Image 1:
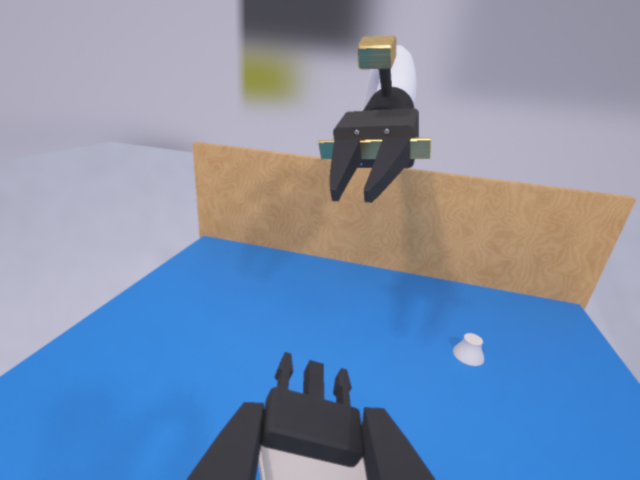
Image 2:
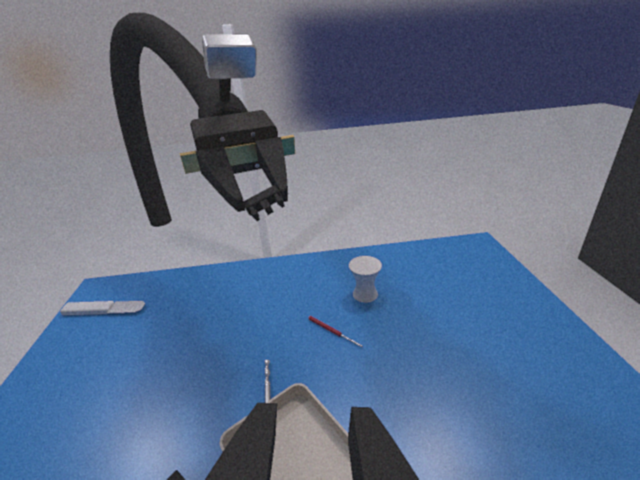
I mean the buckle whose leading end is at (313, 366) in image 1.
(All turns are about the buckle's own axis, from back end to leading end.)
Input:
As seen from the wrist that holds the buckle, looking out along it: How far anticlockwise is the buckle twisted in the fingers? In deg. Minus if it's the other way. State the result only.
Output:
-17.4
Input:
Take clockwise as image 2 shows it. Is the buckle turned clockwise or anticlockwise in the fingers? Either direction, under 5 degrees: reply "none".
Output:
anticlockwise
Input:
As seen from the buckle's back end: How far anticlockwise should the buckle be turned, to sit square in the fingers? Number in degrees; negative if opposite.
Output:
17.4
